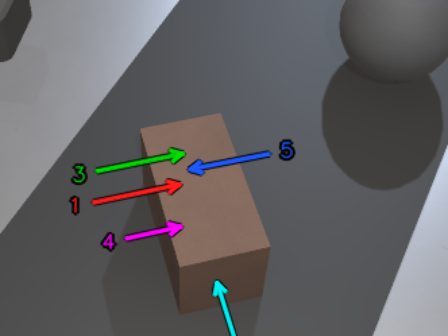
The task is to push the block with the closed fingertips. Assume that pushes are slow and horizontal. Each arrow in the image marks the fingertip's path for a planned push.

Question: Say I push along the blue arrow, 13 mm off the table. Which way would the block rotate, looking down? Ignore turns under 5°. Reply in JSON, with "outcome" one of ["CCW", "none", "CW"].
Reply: {"outcome": "CCW"}
